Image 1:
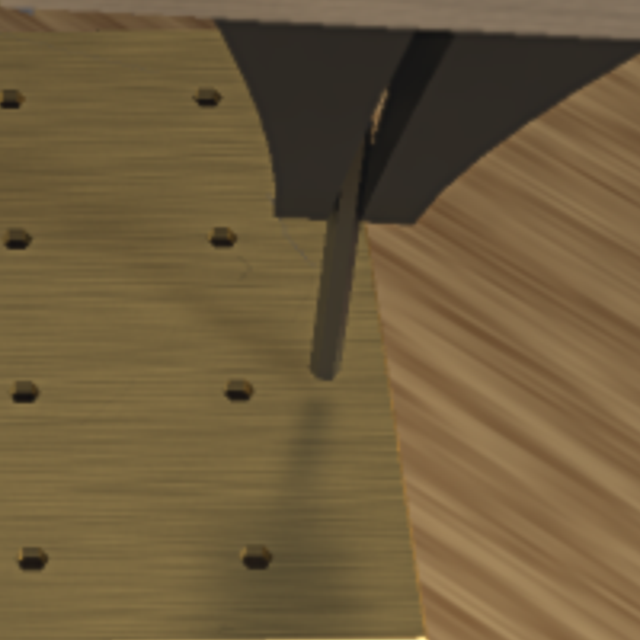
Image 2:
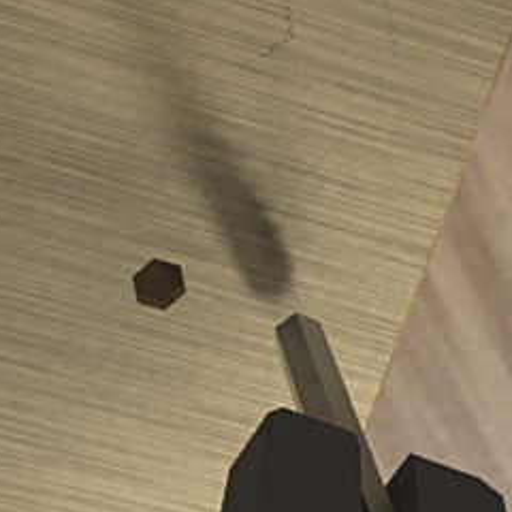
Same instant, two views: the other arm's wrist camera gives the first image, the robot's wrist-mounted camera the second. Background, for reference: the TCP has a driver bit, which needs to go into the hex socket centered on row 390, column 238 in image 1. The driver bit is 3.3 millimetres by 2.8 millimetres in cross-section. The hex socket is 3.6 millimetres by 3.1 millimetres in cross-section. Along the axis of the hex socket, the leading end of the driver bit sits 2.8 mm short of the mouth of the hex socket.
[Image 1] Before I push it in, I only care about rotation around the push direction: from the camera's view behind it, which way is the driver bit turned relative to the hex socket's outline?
Clockwise
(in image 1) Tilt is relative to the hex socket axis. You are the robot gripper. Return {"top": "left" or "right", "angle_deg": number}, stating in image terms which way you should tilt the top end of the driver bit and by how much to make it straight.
{"top": "right", "angle_deg": 1.6}
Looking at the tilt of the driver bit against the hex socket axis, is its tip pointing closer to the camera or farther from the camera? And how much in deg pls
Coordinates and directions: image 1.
Farther, 0.6°
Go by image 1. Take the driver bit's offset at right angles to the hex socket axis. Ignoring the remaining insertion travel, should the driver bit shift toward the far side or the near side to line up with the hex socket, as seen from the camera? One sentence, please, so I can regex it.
It should shift toward the near side.
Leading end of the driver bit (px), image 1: [324, 371]
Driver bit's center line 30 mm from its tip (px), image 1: [351, 166]
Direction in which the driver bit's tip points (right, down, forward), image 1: [0.03, 0.59, 0.80]
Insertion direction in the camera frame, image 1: [0.00, 0.60, 0.80]
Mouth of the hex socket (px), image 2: [159, 284]
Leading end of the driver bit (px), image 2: [298, 335]
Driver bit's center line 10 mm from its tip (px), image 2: [320, 397]
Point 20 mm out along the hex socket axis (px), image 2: [197, 410]
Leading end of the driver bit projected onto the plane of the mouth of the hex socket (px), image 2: [291, 319]
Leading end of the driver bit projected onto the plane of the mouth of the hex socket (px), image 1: [321, 388]
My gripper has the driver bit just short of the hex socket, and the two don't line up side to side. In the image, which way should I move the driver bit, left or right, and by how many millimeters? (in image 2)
Left, 7.0 mm
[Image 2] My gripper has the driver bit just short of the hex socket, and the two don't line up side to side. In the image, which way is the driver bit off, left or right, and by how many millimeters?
Right, 7.0 mm
